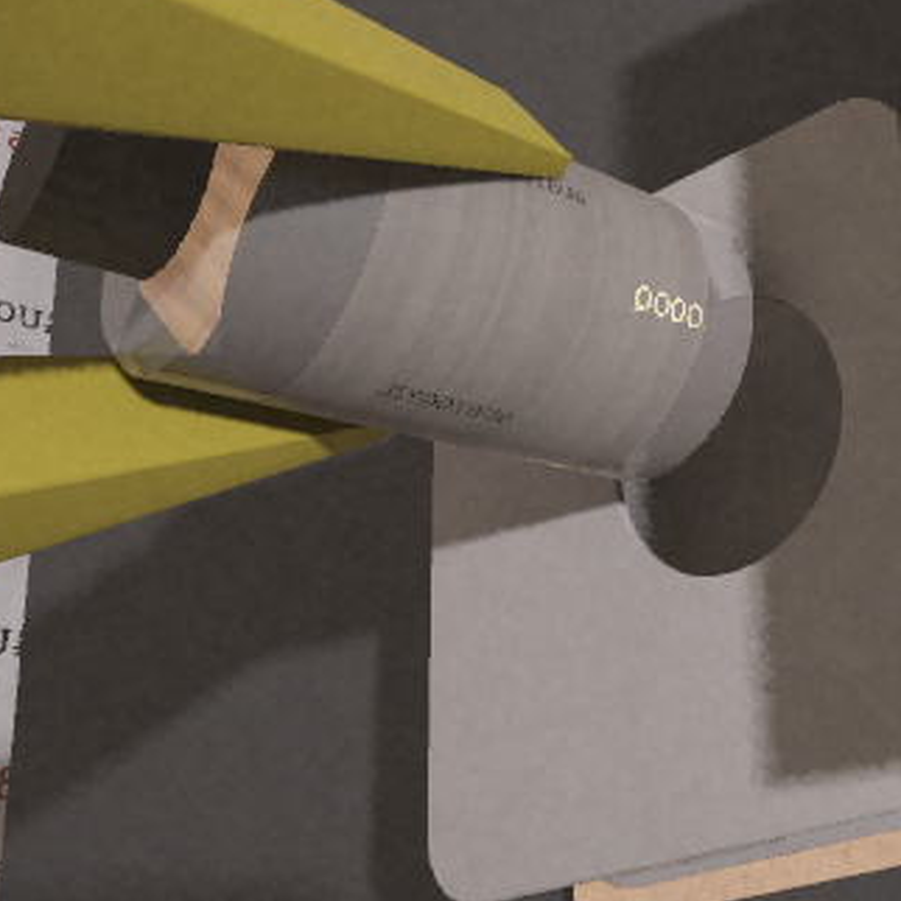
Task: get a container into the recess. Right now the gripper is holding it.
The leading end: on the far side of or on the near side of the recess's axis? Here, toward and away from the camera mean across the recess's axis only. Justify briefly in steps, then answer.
Leading end at (670, 349), recess at (722, 430)
Gap along the axis ≈ 3.1 mm
Pushed straight in, it lands at (685, 356)
Its miss has a component of 62.8 px to the far side
Scale that way ≈ 5.35 px/mm
Offset = 62.8 / 5.35 = 11.7 mm
Answer: Far side
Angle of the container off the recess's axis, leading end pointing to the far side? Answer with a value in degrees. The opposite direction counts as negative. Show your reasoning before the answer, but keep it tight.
If it were straight, the container would be seen about 45° from end-on
It's seen about 55° from end-on
Its tail end leans 55 - 45 = 10° to the far side, so its leading end points to the near side
Answer: -10
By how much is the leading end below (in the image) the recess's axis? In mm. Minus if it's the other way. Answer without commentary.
-7.7
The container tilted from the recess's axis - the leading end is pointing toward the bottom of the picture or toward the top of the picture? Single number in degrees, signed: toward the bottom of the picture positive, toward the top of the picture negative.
-4
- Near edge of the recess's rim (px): (829, 474)
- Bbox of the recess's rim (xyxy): [613, 295, 842, 575]
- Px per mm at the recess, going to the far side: 5.6
